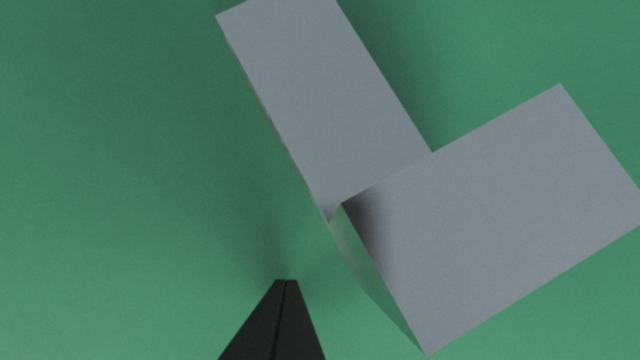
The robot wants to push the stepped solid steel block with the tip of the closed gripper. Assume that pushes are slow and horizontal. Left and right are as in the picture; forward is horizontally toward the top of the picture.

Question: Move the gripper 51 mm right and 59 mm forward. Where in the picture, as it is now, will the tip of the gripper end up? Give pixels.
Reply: [425, 129]

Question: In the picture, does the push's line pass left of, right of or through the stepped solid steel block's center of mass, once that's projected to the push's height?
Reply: Right of it

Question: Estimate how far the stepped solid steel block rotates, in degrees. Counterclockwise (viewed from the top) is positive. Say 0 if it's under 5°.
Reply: 38
